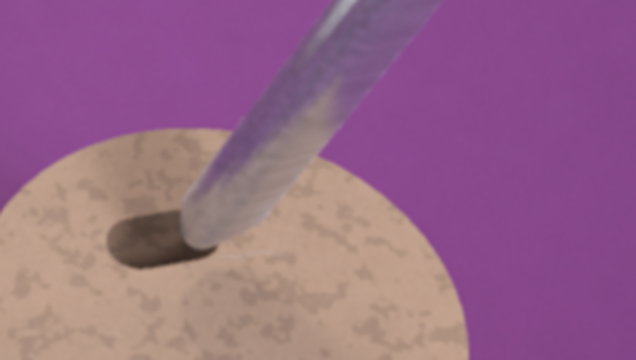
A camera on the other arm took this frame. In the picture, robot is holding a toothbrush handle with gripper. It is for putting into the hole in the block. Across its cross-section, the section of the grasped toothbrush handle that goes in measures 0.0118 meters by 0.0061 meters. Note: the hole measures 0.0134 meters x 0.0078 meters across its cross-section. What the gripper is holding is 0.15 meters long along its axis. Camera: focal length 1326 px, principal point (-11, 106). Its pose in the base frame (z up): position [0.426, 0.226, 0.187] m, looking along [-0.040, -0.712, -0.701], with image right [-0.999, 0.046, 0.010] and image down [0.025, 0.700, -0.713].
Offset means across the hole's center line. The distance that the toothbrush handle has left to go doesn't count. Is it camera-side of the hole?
Yes.

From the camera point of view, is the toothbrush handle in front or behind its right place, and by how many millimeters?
In front, 3.1 mm

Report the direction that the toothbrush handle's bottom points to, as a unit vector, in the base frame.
[0.39, 0.03, -0.92]

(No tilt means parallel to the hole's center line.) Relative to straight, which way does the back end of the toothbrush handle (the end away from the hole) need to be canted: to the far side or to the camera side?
Camera side

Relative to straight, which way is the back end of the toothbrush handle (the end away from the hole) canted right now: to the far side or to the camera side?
Far side
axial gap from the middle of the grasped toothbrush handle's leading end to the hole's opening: 5.9 mm

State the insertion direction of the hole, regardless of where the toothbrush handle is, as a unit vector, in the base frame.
[0.00, 0.00, -1.00]

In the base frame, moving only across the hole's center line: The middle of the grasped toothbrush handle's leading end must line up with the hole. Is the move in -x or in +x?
+x
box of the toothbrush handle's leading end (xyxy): [180, 216, 229, 249]
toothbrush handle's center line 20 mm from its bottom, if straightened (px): (230, 102)
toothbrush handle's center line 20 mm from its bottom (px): (303, 107)
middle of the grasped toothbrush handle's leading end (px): (205, 232)
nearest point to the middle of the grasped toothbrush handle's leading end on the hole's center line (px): (168, 204)
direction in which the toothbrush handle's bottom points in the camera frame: [-0.39, 0.69, 0.61]

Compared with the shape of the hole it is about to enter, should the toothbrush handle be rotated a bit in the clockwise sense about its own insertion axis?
Yes

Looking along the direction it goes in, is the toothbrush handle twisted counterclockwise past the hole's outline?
Yes.

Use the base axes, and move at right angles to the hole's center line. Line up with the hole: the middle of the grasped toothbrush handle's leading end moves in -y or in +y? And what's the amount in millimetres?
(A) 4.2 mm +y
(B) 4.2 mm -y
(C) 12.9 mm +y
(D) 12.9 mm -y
B
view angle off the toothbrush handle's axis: 53°
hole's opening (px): (163, 238)
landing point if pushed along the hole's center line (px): (198, 266)

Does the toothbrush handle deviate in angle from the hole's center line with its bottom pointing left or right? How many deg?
left, 21°

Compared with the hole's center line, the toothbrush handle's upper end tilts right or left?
right
